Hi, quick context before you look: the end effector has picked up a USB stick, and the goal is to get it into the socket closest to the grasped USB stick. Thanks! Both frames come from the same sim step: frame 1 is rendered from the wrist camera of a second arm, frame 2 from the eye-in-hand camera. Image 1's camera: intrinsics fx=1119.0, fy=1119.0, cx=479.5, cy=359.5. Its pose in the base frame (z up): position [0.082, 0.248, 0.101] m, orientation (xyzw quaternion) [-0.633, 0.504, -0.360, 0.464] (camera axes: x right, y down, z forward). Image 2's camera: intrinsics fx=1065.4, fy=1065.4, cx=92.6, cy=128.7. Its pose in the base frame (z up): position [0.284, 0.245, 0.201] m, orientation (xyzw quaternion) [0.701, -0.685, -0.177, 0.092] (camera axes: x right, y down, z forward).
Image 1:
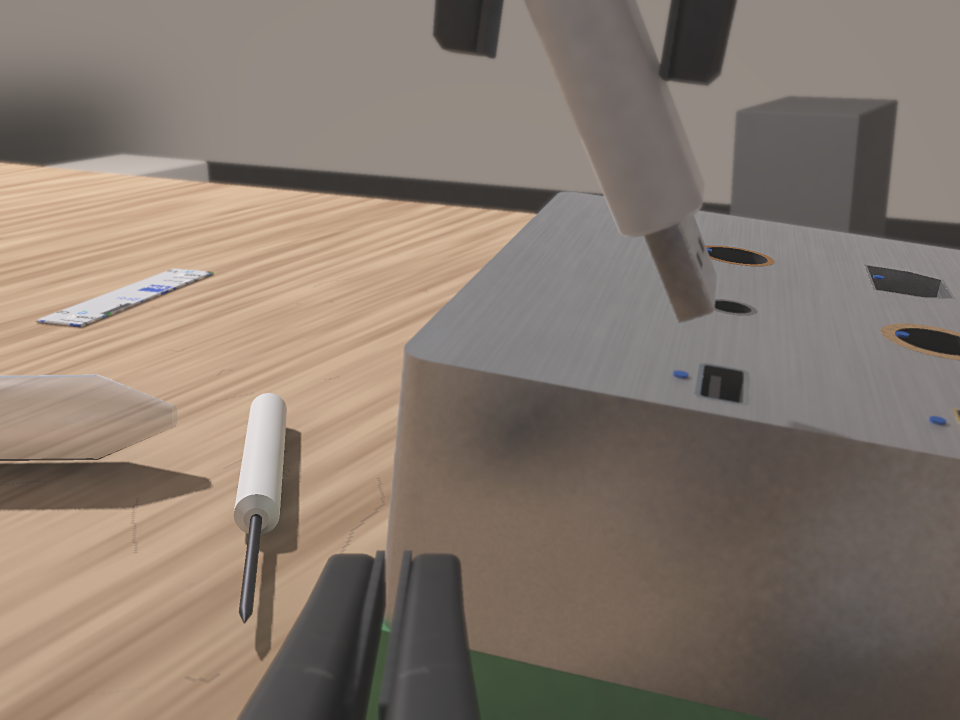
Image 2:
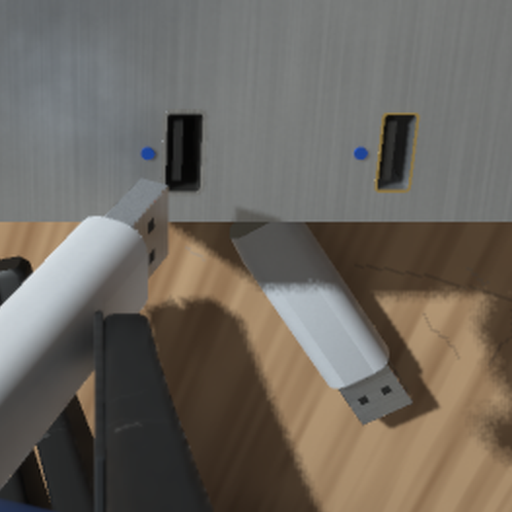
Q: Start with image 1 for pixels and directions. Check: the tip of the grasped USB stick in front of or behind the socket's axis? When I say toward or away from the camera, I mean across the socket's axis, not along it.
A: In front
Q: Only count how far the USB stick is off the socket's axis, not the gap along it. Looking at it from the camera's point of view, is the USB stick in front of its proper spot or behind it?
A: front
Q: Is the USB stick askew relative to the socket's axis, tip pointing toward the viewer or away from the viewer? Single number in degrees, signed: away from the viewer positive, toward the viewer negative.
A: 9
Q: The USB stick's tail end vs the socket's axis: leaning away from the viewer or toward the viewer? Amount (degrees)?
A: Toward, 9 degrees
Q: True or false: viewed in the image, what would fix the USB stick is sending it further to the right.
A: True
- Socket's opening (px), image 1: (722, 383)
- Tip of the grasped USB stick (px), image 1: (698, 299)
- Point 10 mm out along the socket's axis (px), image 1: (737, 309)
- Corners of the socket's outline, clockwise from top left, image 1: (704, 364), (744, 371), (742, 404), (699, 396)
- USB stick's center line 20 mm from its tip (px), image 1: (639, 149)
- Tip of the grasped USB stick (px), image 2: (154, 216)
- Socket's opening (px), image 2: (183, 152)
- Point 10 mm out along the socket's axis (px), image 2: (189, 180)
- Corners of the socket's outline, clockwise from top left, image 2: (167, 113), (203, 113), (199, 191), (165, 191)
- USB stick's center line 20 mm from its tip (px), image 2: (86, 296)
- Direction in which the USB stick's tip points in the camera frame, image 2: [0.48, -0.45, 0.75]
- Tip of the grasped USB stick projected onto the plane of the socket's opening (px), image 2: (150, 181)
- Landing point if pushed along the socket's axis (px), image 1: (682, 388)
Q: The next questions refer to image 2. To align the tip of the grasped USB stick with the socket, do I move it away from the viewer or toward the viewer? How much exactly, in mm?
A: Toward, 3.9 mm
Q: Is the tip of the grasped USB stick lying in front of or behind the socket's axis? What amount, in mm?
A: Behind, 3.9 mm
